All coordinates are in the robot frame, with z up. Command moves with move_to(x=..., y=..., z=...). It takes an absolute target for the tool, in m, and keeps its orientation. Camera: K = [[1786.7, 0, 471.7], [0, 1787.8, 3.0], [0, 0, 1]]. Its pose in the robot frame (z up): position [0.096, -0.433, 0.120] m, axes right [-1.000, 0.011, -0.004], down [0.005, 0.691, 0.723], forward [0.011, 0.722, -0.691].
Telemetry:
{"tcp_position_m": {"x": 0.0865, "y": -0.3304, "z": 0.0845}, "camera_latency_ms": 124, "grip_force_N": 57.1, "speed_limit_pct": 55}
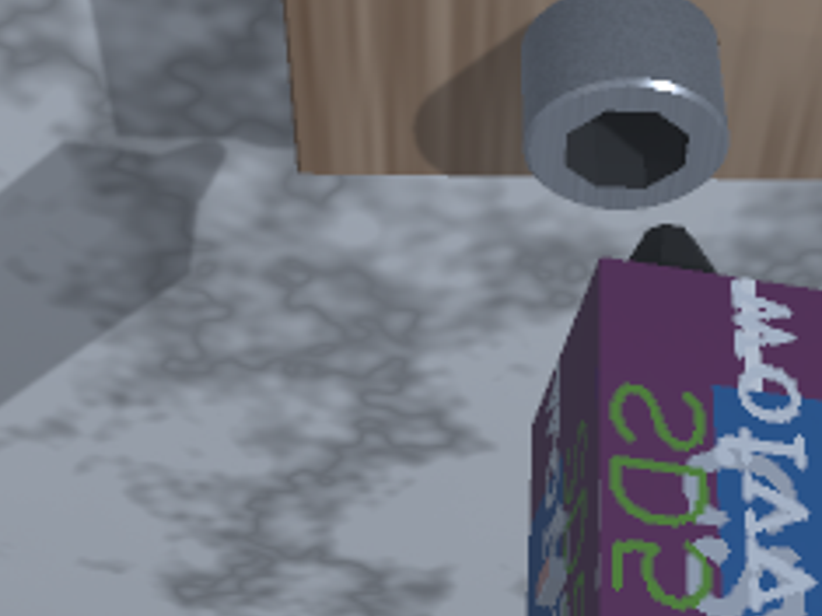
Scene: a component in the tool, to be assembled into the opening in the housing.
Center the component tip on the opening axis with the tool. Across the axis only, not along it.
move_to(x=0.0886, y=-0.3272, z=0.0845)
